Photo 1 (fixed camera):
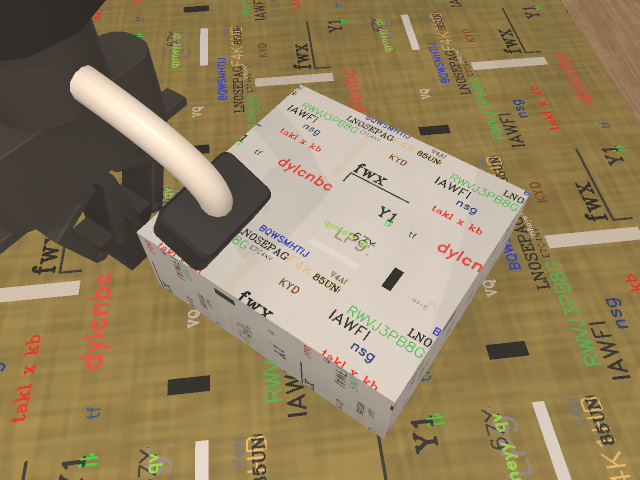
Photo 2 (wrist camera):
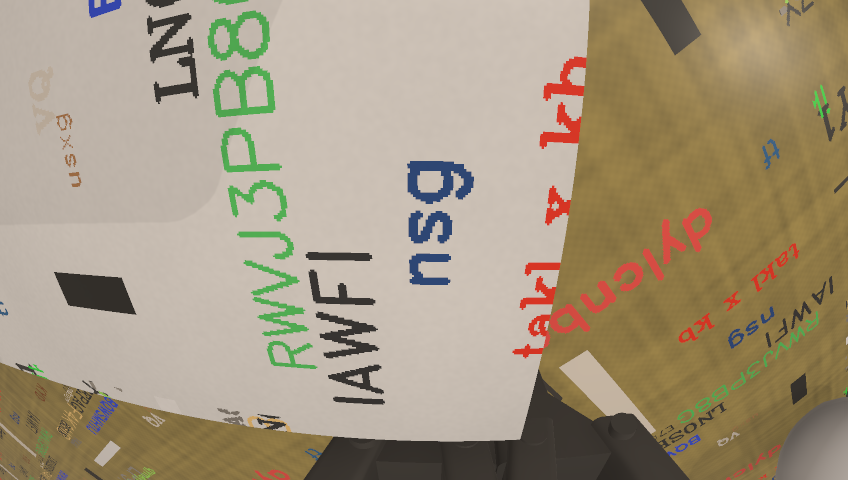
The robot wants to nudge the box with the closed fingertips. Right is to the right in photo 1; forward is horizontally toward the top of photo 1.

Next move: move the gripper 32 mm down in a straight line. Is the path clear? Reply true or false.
false
